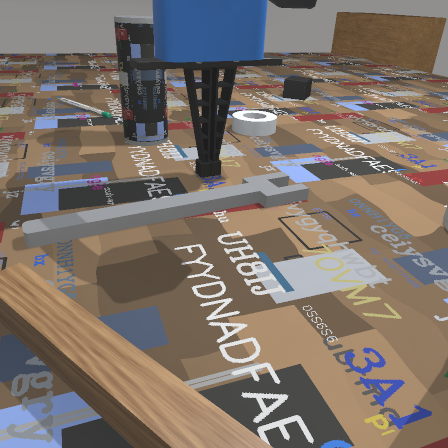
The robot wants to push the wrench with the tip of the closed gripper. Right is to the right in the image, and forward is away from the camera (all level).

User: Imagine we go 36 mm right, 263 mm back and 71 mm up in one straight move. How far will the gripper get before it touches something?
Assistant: All the way
